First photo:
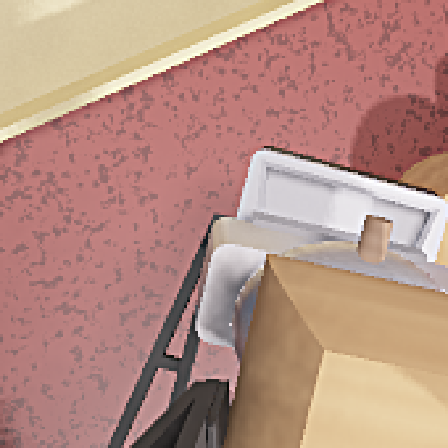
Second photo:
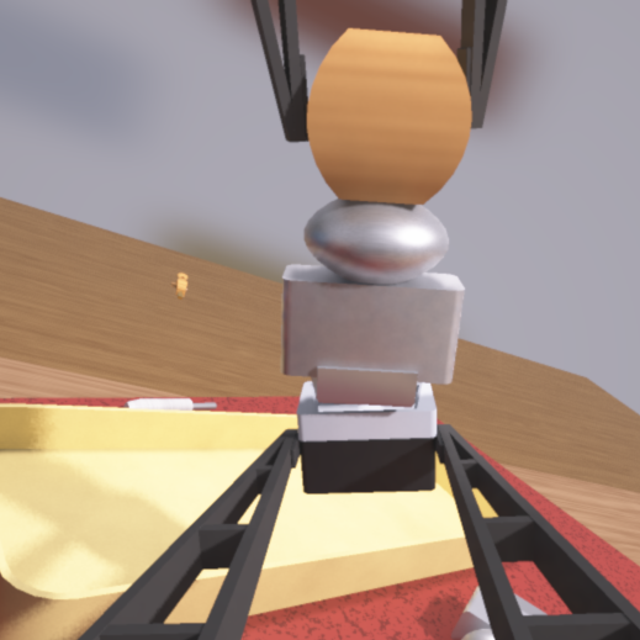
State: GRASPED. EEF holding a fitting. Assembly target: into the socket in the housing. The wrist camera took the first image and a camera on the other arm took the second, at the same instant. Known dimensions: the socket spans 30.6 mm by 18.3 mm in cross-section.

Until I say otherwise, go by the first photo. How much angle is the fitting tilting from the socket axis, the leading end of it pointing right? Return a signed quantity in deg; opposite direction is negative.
-5

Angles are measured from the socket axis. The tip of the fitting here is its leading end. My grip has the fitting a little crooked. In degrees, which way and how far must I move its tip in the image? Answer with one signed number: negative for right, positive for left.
-5°

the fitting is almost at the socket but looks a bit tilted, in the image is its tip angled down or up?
its tip is angled up.

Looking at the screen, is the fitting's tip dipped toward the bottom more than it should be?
No

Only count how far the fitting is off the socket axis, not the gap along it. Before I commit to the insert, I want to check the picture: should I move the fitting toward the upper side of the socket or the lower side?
Move it toward the upper side in the picture.

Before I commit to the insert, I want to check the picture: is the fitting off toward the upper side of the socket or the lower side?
It's off toward the lower side in the picture.

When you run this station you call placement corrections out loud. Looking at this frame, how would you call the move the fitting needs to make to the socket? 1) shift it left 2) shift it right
2
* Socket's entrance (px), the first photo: (336, 239)
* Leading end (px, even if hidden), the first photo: (324, 277)
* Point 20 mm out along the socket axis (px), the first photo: (336, 252)
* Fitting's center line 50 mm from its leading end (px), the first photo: (355, 353)
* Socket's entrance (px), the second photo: (366, 395)
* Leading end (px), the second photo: (364, 390)
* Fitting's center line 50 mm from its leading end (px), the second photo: (379, 194)
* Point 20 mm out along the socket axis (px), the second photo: (363, 325)
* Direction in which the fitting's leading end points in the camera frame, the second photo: [-0.07, 0.92, 0.39]
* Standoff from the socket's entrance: 4.0 mm
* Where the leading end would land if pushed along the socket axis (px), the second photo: (364, 404)
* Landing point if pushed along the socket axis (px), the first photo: (324, 274)

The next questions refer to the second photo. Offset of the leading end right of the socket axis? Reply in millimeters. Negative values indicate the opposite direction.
-0.5
